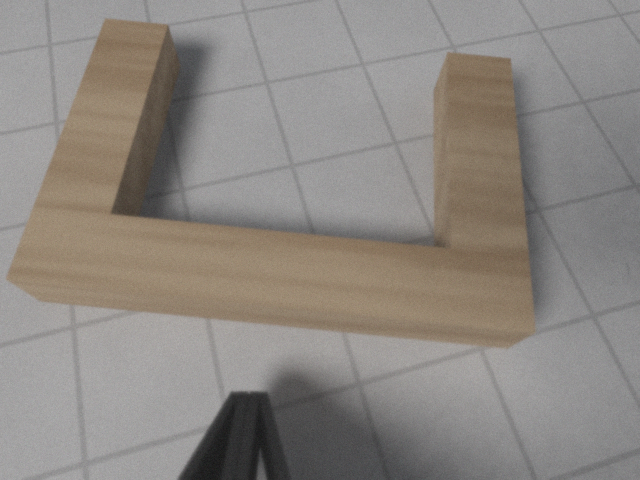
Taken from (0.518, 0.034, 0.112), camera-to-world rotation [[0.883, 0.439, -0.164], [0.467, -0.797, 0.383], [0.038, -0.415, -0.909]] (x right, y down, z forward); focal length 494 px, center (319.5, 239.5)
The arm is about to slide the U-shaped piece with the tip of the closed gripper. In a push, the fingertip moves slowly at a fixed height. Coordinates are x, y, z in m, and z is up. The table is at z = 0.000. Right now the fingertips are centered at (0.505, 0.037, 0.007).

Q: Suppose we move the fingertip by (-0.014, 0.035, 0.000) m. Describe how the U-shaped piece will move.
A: It slides along with almost no turn.

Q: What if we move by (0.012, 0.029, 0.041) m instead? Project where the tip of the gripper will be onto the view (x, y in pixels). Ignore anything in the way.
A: (405, 239)
